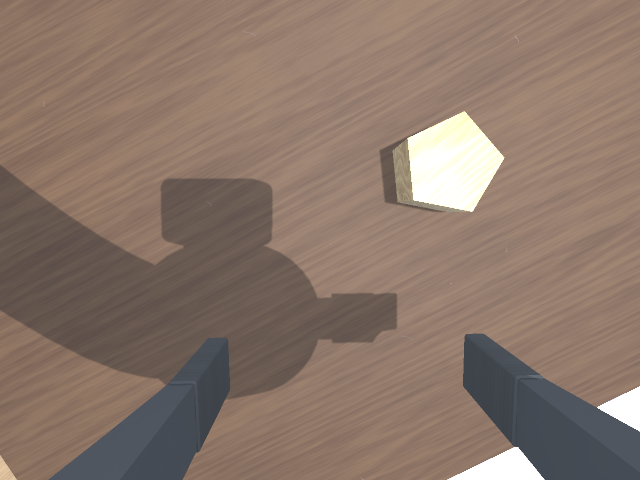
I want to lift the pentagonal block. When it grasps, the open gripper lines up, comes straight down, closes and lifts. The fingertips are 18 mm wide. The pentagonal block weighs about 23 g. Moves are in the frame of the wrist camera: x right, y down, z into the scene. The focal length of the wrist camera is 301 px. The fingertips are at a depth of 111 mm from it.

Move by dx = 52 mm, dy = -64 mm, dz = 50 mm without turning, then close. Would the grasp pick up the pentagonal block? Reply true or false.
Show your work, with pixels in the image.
Open fingertips: (355, 205) and (516, 203)
Their height above the table: 7 mm
Way in: clear.
The fingers overlap it by 20 mm from their tips.
Width at the pads: 35 mm
Once gripped, the pads press on it about 20° from head-on.
Weight: about 23 g
Center of mass: (440, 168), 16 mm horizontally from the middle of where it's gripped
The pads can hold that.
Answer: true
